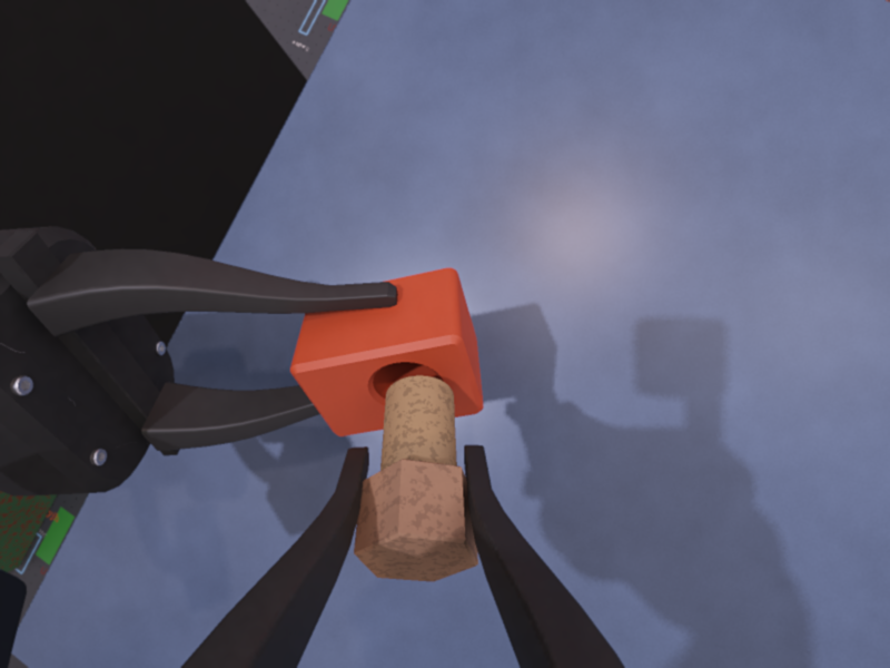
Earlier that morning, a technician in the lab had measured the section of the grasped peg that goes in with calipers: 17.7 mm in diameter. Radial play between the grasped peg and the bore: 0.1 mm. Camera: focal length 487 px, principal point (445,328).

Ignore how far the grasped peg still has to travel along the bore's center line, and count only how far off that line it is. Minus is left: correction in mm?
-3.7 mm
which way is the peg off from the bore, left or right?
right
